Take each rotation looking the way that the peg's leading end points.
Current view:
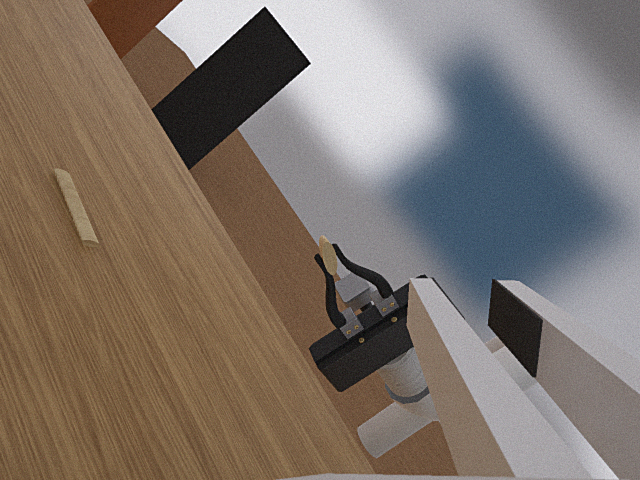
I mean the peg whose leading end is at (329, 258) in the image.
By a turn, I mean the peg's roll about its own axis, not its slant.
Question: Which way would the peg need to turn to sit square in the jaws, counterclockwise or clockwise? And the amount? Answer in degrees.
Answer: Clockwise, 21°
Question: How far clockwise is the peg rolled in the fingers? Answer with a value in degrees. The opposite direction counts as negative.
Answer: -21
